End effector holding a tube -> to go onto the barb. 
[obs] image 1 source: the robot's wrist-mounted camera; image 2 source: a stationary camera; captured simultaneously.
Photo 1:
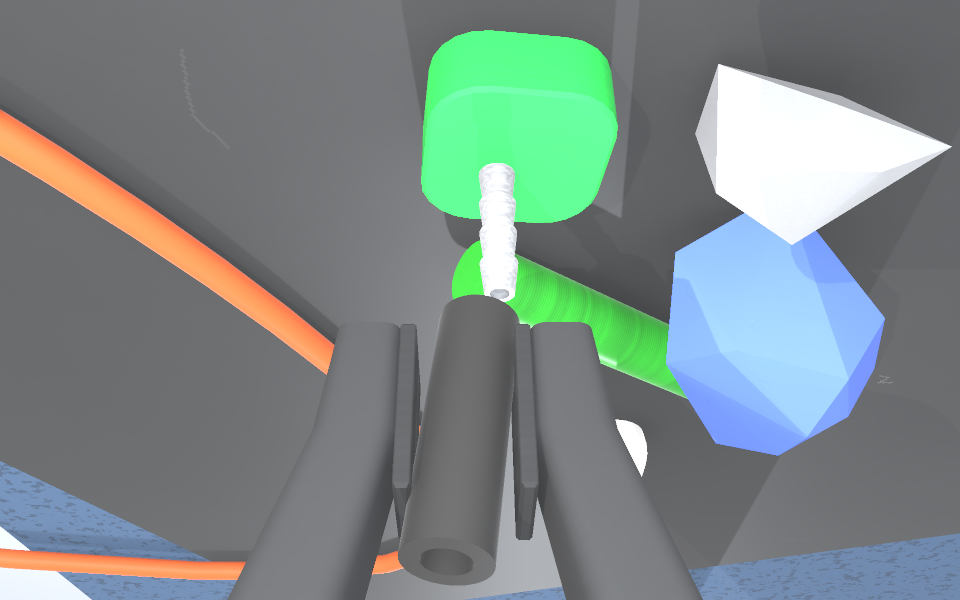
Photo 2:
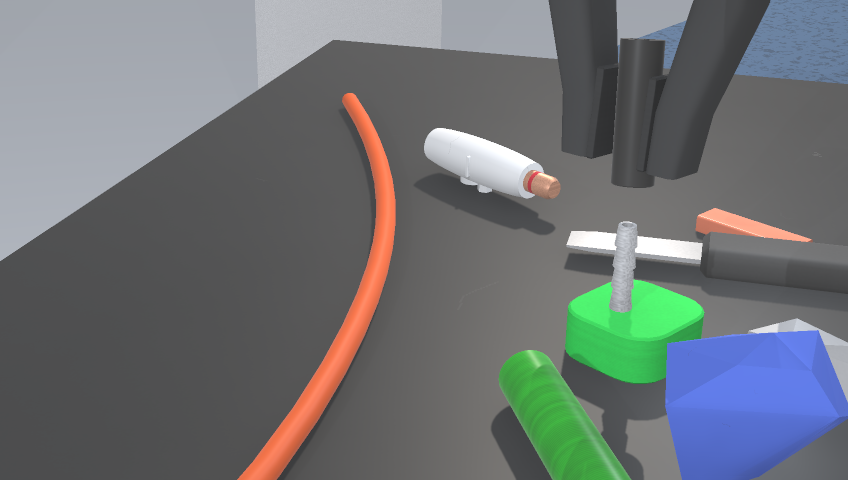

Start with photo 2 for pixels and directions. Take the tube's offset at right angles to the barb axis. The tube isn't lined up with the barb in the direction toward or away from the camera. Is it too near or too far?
Too far
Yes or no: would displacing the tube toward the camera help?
Yes
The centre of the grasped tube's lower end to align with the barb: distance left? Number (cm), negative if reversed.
0.02
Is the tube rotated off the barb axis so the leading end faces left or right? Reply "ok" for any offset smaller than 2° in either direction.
ok
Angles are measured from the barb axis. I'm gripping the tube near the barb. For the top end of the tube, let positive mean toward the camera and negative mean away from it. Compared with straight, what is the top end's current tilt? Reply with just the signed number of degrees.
-11.5
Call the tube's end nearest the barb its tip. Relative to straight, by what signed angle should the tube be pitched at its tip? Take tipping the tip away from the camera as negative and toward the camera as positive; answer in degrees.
-11.5°
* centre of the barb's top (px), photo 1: (499, 293)
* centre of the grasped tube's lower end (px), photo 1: (480, 320)
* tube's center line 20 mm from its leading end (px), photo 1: (463, 438)
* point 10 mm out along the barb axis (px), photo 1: (501, 351)
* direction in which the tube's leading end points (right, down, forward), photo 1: [0.10, -0.73, 0.68]
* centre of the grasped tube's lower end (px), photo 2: (632, 184)
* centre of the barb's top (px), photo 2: (627, 224)
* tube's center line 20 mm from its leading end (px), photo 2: (638, 107)
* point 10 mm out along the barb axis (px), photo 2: (631, 188)
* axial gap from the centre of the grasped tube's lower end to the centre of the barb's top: 0.86 cm
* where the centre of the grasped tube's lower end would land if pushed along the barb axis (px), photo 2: (629, 215)
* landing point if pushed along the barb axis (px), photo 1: (479, 270)
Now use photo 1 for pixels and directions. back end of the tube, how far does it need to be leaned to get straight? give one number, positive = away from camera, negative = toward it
+9.8°
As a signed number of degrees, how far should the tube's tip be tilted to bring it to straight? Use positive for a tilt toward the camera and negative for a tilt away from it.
+9.8°
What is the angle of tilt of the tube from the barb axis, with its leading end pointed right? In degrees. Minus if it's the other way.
6.2
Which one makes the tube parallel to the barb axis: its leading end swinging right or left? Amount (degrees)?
6.2° left
